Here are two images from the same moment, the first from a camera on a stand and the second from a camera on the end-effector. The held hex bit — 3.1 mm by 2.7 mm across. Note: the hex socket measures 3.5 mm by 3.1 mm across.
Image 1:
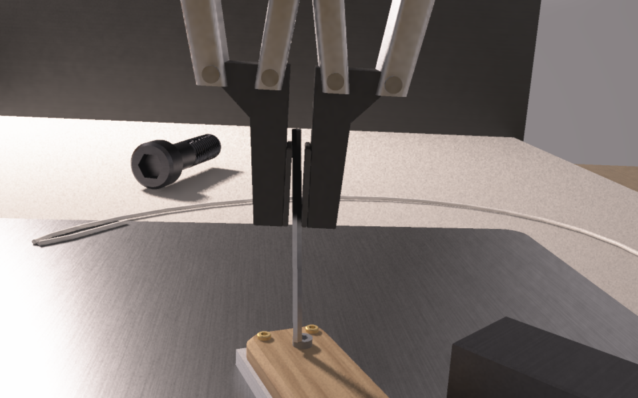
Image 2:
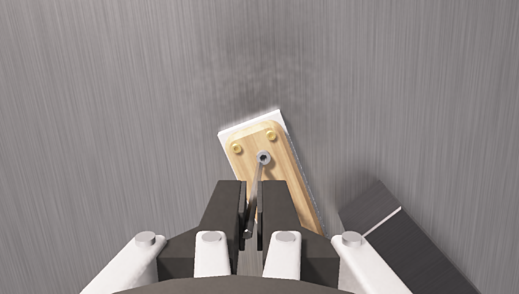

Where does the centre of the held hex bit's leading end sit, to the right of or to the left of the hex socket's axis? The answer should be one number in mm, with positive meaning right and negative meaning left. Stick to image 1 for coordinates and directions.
-1.5

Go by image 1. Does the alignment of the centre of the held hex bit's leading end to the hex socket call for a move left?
no

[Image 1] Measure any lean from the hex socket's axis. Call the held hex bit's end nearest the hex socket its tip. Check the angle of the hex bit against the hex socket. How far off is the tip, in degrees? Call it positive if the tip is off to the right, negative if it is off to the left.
+3°

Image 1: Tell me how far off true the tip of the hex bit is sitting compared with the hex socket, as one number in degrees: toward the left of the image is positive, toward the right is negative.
-3°

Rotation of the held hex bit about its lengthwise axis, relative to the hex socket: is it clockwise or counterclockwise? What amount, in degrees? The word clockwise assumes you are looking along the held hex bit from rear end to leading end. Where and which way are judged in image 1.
Unclear from this view: somewhere between 38° clockwise and 3° clockwise. I'd look again from closer, or from another side.

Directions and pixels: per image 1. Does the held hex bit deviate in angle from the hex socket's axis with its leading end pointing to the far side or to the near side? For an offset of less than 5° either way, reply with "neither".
neither

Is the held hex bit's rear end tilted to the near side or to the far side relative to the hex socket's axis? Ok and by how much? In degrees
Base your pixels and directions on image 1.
3° to the far side

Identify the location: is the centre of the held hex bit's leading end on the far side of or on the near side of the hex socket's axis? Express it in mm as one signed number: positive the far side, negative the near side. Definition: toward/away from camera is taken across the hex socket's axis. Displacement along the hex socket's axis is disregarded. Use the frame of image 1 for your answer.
-3.0

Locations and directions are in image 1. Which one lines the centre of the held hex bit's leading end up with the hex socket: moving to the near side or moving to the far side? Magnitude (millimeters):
3.0 mm to the far side
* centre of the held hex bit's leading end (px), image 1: (297, 341)
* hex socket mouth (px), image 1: (302, 337)
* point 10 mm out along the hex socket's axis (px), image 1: (304, 306)
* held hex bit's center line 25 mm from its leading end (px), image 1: (297, 259)
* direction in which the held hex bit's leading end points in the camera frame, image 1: [0.00, 0.98, 0.20]
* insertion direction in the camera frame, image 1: [-0.05, 0.97, 0.24]
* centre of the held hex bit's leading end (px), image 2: (259, 164)
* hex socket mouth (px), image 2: (263, 158)
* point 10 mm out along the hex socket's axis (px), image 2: (263, 166)
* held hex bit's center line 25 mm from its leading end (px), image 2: (256, 185)
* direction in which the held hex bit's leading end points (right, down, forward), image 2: [0.06, -0.25, 0.97]
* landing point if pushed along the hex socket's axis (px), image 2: (259, 164)
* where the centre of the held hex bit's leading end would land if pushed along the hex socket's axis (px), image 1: (297, 341)

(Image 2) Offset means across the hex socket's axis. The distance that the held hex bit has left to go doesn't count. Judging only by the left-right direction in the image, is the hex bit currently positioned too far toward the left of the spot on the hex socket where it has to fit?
Yes

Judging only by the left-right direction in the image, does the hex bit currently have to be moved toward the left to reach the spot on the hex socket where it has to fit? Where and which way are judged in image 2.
No
